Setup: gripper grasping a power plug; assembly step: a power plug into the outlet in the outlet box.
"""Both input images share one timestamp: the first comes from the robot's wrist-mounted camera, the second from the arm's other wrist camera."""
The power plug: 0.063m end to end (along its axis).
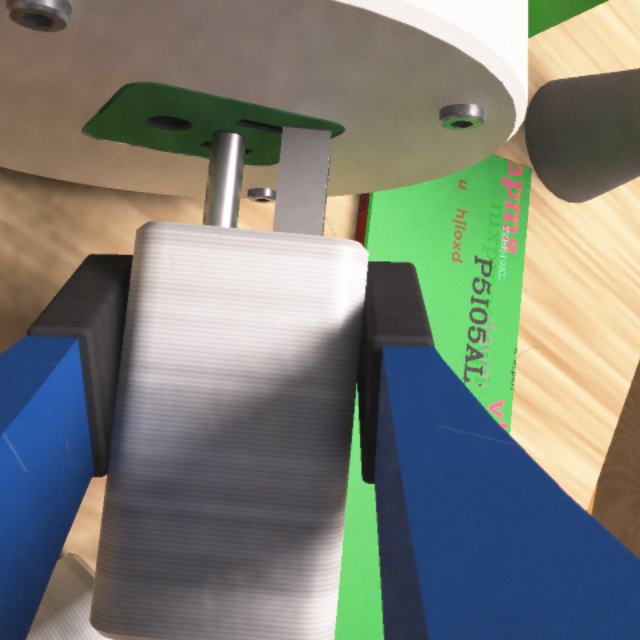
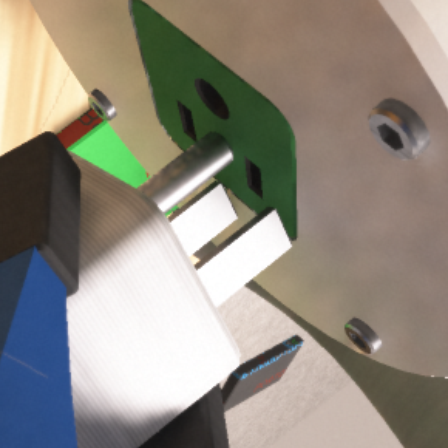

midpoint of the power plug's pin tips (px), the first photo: (271,138)
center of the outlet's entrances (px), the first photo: (210,131)
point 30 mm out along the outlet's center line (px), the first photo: (199,348)
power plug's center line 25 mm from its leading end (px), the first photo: (253,317)
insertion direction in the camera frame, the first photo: [0.03, -0.99, 0.11]
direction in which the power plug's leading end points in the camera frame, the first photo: [0.09, -0.99, 0.10]
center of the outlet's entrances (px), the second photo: (216,127)
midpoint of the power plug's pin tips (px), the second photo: (240,180)
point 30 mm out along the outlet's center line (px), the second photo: (36,283)
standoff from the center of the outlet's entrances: 0.001 m
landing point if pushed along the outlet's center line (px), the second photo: (243,177)
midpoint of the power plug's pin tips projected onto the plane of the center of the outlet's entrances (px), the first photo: (272,133)

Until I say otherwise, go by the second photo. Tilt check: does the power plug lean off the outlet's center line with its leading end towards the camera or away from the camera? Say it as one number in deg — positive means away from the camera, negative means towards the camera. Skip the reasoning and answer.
+1

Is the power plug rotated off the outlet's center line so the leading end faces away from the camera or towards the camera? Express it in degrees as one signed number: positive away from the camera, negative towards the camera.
+1

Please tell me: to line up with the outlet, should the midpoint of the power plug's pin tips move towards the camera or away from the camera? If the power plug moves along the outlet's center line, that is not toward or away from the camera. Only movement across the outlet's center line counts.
towards

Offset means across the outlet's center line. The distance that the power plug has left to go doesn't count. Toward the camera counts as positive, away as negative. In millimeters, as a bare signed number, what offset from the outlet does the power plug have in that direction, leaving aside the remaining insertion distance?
-5

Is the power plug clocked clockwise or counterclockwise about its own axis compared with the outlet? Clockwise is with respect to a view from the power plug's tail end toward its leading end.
counterclockwise

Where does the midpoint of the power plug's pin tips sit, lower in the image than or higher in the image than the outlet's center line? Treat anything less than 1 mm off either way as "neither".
lower

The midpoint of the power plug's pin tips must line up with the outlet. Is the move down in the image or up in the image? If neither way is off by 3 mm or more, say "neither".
up

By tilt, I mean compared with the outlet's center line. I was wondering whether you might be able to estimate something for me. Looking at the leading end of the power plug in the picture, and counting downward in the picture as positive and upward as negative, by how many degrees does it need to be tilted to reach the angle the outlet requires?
-3°

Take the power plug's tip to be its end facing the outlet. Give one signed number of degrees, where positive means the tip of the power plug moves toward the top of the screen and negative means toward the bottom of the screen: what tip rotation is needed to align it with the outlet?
3

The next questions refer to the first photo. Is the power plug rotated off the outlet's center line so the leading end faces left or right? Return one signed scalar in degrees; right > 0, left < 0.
+3

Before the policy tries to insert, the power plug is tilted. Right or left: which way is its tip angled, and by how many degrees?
Right, 3 degrees
